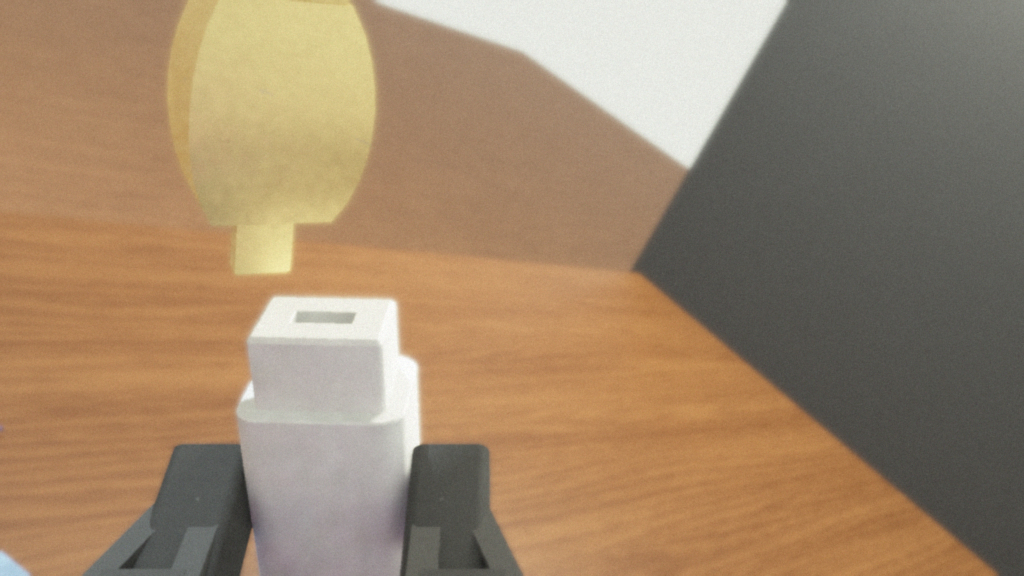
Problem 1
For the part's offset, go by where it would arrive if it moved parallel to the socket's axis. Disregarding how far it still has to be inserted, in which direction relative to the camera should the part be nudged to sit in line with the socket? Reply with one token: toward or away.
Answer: toward
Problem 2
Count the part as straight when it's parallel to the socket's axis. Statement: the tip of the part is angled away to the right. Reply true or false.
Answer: false
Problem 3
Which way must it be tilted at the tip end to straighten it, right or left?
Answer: right
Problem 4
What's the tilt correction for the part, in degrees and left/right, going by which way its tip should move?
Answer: 9° right
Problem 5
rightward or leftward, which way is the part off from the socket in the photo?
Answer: leftward
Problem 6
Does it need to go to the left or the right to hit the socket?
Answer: right
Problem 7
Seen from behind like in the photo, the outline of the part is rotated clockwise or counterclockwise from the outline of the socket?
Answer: counterclockwise
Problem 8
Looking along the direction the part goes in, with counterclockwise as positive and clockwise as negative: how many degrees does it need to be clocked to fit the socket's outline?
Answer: -30°
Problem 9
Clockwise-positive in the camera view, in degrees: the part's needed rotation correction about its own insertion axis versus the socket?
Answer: 30°
